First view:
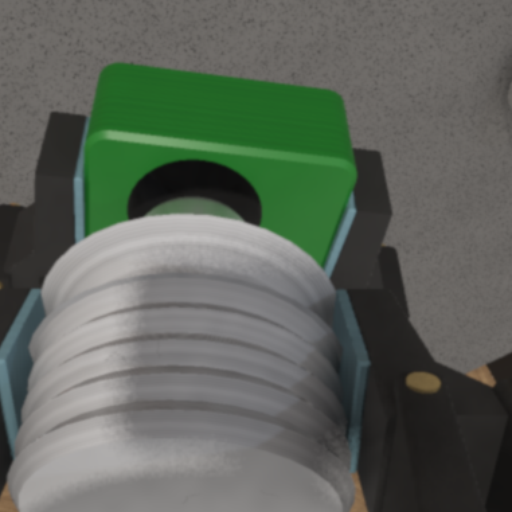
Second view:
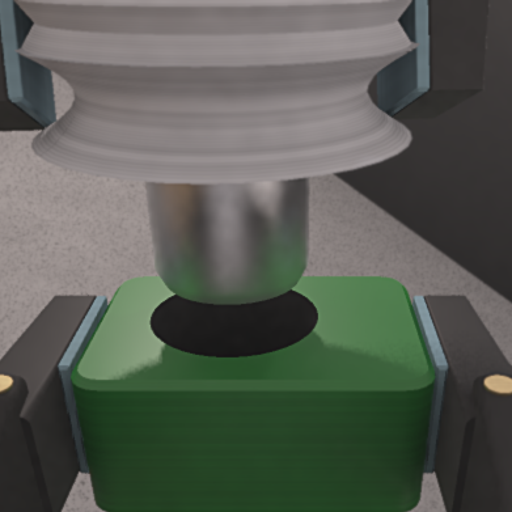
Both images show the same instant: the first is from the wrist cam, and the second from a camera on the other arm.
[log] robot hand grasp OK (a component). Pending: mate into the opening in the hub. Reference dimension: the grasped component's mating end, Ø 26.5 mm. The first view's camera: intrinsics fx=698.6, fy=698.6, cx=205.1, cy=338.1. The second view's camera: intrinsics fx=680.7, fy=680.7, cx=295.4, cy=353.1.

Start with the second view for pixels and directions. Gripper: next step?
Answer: It's lined up and straight, so guide it straight in.
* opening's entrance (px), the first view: (194, 214)
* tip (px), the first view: (193, 239)
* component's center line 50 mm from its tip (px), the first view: (184, 441)
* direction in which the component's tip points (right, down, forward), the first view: [0.02, -0.79, 0.62]
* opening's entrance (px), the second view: (234, 315)
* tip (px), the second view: (232, 274)
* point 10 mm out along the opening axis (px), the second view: (232, 263)
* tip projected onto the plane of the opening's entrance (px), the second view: (234, 315)
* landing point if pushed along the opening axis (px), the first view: (194, 214)
